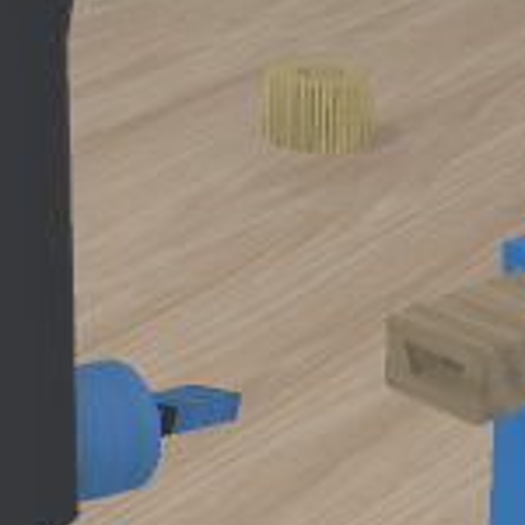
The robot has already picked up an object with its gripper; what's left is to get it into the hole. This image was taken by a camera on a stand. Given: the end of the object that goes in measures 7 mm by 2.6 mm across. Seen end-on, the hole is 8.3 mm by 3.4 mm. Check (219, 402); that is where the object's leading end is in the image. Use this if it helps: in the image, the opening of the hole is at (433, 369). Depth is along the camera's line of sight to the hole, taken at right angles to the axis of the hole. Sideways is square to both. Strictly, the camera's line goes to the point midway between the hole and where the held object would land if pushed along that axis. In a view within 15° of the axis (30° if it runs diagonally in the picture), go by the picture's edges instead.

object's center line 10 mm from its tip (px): (134, 421)
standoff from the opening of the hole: 26.8 mm
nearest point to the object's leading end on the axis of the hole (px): (234, 442)
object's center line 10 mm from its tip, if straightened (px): (137, 431)
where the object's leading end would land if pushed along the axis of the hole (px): (419, 331)
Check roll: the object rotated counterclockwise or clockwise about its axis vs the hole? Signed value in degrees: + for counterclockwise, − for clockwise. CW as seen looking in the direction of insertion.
12
